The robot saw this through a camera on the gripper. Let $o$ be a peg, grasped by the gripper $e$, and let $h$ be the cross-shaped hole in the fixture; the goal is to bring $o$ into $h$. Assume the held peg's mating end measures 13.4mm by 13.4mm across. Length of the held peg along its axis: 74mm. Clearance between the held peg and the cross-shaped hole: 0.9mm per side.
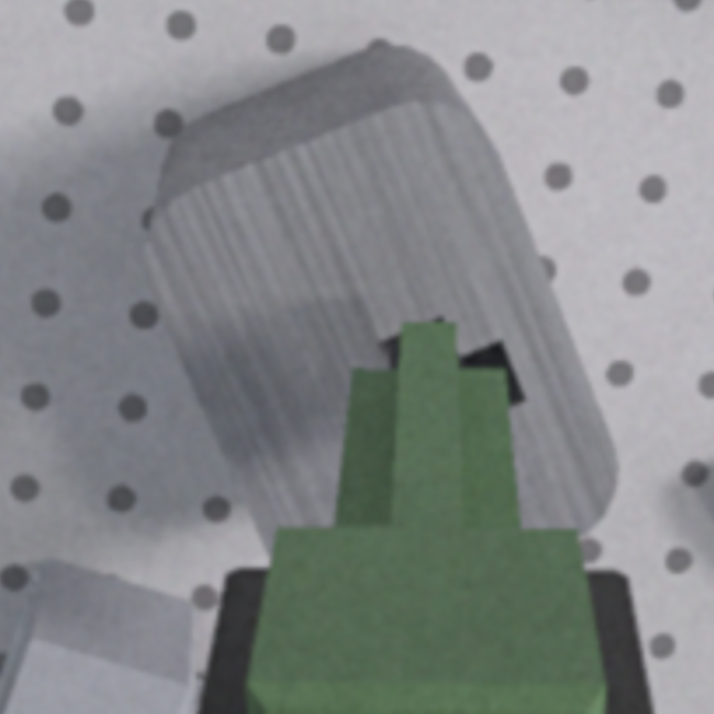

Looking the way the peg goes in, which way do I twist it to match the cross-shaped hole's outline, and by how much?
Counterclockwise, 22°

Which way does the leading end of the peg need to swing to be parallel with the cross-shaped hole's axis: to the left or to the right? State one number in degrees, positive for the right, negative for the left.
-6

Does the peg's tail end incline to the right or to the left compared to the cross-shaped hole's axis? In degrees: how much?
6° left

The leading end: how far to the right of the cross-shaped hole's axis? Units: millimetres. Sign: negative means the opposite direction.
-0.8

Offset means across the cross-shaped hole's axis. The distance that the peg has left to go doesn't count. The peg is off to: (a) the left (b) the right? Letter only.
a

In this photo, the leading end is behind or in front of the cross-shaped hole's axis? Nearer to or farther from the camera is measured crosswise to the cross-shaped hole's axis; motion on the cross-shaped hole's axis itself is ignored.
In front

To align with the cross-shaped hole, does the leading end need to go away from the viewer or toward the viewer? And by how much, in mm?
4.9 mm away

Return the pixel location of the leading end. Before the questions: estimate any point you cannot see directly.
[428, 394]

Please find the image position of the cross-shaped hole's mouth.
[440, 400]

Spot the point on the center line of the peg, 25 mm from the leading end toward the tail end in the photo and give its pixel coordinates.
[427, 502]

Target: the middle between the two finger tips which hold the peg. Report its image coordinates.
[427, 596]

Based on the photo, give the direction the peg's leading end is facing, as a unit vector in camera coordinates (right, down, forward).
[0.00, -0.26, 0.96]

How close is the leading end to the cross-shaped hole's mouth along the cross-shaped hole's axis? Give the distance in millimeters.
12.2 mm

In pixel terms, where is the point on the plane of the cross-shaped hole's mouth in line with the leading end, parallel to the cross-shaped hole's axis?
[417, 355]

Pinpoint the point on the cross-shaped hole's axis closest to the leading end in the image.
[452, 441]
